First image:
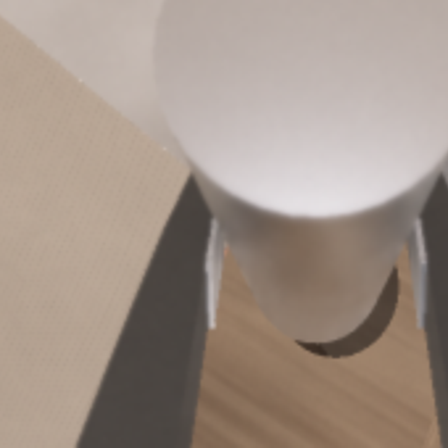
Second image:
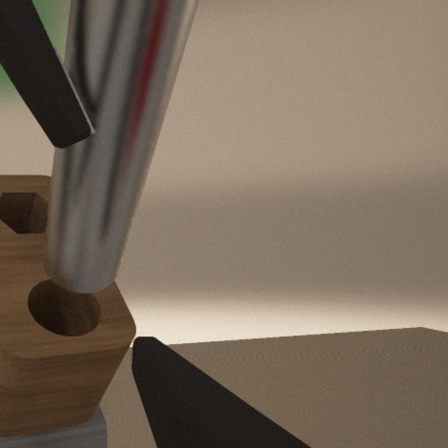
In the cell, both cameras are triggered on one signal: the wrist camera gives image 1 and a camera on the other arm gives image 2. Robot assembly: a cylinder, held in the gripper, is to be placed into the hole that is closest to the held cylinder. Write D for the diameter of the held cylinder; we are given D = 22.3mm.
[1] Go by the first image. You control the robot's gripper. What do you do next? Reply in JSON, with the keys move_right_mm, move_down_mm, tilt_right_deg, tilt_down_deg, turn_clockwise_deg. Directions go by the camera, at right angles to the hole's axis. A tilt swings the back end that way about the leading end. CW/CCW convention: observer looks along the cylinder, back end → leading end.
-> {"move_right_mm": 0.0, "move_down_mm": 0.1, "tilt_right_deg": -10, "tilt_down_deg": -1, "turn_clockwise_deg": 0}
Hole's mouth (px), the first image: (334,284)
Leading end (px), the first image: (316,267)
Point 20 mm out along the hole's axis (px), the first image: (316,268)
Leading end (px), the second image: (81,261)
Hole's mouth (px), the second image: (64,306)
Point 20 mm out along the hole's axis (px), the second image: (81,261)
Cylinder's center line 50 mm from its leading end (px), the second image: (111,112)
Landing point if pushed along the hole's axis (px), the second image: (65,306)
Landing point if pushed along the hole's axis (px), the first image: (334,283)
